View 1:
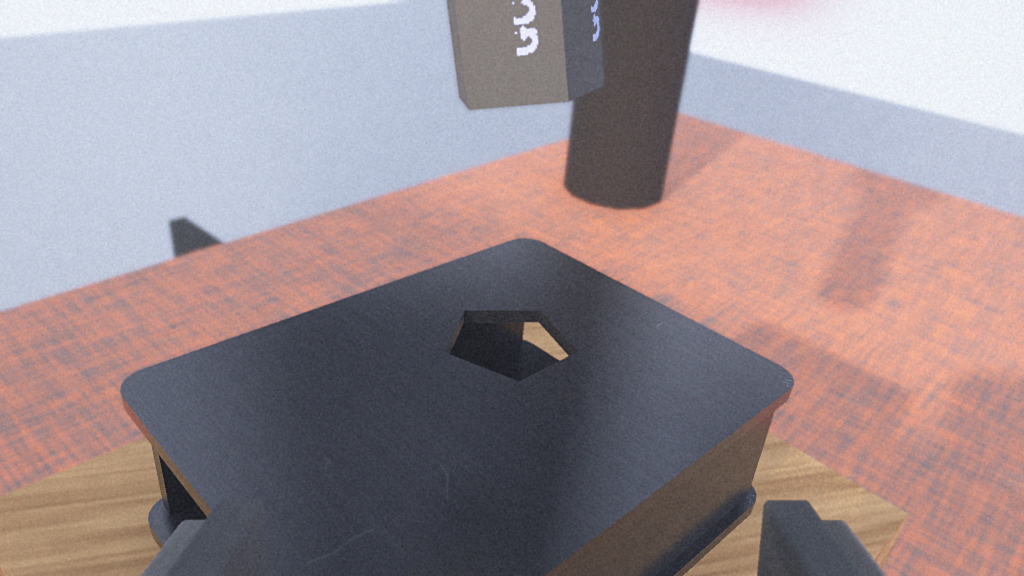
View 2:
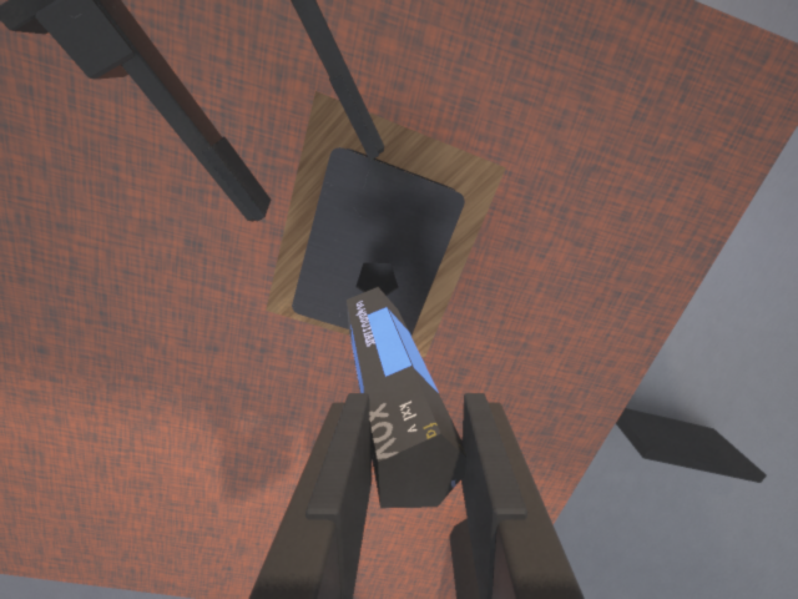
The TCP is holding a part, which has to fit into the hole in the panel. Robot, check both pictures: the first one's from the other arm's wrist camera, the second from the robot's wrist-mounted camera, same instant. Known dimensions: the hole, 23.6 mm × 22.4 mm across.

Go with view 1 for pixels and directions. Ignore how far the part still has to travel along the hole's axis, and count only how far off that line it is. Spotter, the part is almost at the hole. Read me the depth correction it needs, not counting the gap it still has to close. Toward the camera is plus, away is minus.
-0.9 mm
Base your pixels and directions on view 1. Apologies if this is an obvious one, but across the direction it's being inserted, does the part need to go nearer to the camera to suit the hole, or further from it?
further
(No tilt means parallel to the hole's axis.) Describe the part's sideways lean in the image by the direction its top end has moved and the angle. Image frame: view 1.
Left, 11°
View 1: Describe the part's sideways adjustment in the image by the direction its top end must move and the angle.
Right, 11°
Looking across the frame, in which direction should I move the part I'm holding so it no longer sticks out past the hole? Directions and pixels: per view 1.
To the right.
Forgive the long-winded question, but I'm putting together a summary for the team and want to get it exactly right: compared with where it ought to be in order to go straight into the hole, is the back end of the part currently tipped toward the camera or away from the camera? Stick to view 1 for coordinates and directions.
Away
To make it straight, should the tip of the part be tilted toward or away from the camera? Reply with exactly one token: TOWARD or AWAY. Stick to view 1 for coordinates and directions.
AWAY
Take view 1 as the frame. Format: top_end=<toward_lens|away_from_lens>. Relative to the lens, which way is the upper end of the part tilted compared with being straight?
top_end=away_from_lens
